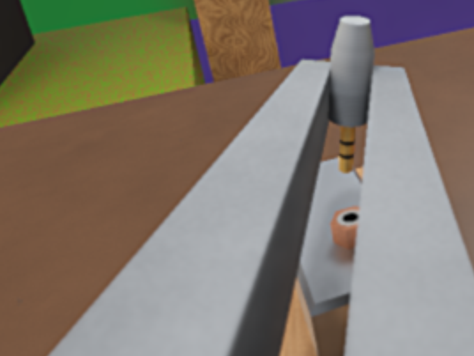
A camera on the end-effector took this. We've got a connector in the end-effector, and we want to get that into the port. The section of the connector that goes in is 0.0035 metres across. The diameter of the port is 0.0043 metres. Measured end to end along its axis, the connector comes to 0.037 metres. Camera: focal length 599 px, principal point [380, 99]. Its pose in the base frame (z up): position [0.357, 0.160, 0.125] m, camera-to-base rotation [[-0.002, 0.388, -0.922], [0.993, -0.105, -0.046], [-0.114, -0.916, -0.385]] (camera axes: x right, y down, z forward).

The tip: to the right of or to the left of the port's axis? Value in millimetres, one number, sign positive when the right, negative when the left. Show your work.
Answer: Tip at [345, 171], port at [350, 217]
Gap along the axis ≈ 11.7 mm
Pushed straight in, it lands at [352, 212]
Its miss has a component of 2.2 px to the right
Scale that way ≈ 4.08 px/mm
Offset = 2.2 / 4.08 = 0.5 mm
Answer: 0.5
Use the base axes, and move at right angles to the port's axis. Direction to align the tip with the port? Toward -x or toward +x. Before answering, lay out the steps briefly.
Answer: Move to the right ≈ -0.5 mm, along [-0.13, 0.99, 0.00]
Move further from the camera ≈ -2.2 mm, along [-0.99, -0.13, 0.00]
x: -0.5 × -0.13 + -2.2 × -0.99 = 2.2 mm
Answer: +x
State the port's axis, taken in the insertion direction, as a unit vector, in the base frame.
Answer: [0.00, 0.00, -1.00]
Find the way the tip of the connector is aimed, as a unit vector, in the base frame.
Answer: [0.00, -0.19, -0.98]
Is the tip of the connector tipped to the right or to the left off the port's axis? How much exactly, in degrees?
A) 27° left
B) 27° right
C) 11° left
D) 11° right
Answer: C
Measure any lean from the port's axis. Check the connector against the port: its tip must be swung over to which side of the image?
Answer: Right
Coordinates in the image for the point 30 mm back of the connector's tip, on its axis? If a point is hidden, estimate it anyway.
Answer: [353, 52]
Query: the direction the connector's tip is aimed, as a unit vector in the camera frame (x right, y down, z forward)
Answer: [-0.08, 0.92, 0.39]
